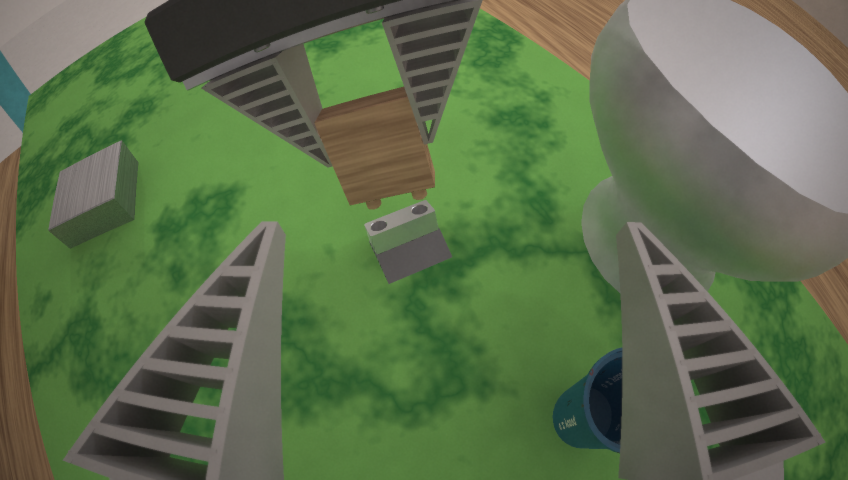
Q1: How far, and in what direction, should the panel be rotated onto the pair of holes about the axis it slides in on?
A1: 24 degrees counterclockwise

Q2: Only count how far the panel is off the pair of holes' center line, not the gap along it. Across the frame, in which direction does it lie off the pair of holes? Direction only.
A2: right

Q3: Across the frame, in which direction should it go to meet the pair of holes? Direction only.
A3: left

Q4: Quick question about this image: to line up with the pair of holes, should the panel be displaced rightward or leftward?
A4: It should be displaced leftward.

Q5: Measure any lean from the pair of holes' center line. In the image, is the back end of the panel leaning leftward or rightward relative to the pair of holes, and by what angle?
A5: Leftward, 4°

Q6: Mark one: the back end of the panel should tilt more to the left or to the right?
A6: right

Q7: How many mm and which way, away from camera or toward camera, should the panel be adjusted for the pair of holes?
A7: 5.2 mm away from the camera.

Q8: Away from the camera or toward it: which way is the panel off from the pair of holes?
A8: toward
